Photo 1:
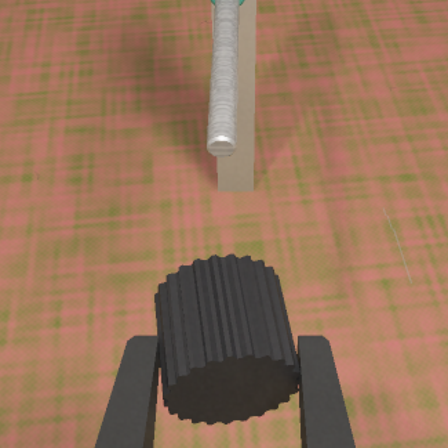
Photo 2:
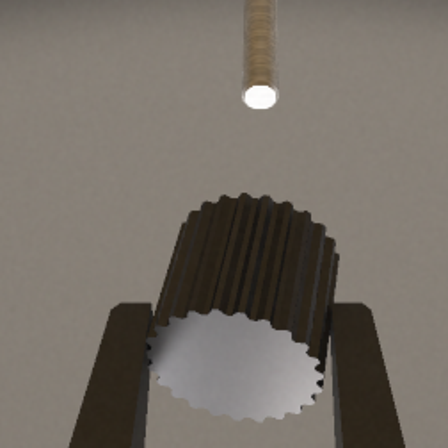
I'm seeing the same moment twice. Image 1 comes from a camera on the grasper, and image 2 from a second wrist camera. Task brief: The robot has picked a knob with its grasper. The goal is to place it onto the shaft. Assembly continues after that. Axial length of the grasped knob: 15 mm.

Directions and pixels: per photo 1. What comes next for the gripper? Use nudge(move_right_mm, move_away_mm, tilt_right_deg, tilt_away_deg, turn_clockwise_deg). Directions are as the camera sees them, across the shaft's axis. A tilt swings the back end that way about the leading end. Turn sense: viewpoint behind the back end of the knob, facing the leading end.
nudge(-0.2, -1.2, -9, 0, 0)
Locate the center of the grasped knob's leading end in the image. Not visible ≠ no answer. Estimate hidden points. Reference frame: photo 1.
[217, 292]
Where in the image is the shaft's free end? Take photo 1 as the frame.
[221, 149]
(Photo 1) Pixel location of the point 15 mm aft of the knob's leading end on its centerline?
[232, 389]
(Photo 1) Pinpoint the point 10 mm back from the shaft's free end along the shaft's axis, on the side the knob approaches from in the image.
[219, 193]
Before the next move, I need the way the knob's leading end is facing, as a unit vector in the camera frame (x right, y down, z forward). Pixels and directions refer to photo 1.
[-0.16, -0.69, 0.71]
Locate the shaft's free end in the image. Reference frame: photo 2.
[260, 97]
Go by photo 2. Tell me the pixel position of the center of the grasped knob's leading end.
[258, 250]
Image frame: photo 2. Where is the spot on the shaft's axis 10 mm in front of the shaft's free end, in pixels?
[260, 147]
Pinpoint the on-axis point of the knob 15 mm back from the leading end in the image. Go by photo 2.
[233, 365]
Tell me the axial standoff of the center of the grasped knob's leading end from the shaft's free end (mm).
28 mm
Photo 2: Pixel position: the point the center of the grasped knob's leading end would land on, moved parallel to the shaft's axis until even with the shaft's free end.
[259, 90]
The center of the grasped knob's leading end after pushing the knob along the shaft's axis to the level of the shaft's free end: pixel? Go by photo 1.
[222, 153]
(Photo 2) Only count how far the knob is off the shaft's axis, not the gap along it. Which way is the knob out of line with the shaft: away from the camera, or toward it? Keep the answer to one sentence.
It is out of line toward the camera.
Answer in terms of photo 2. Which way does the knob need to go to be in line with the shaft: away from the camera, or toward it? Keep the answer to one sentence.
It needs to go away from the camera.
